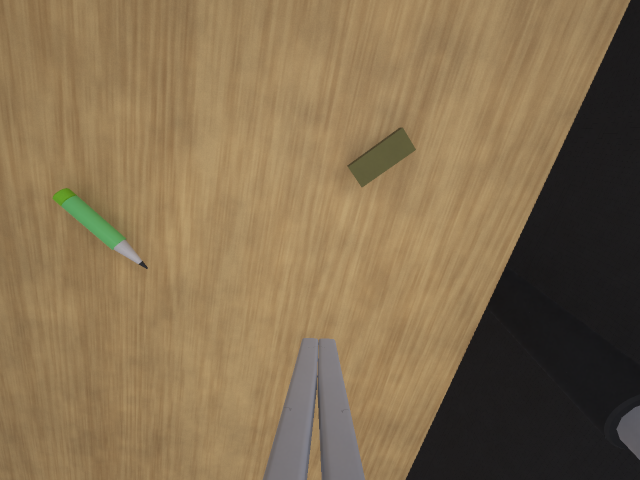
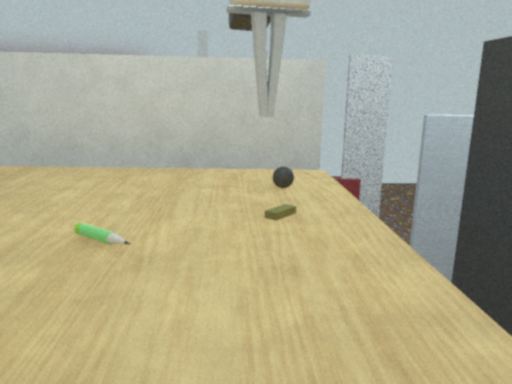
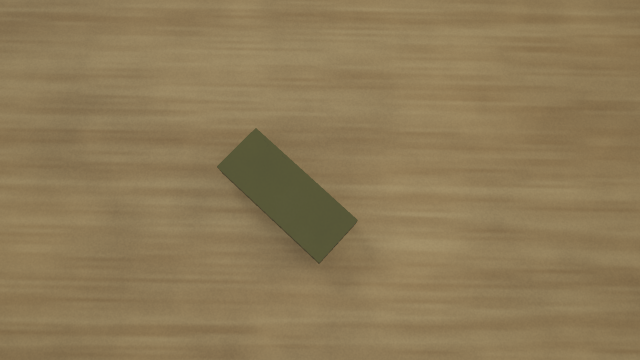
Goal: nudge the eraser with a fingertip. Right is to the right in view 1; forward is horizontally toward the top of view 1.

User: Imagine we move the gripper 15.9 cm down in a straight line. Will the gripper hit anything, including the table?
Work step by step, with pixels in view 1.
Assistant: Path of the gripper's tip: [318, 350] to [321, 238]
Height above the table: 15.4 cm to -0.5 cm
After 15.5 cm, a finger hits the table at [328, 233].
Answer: Yes
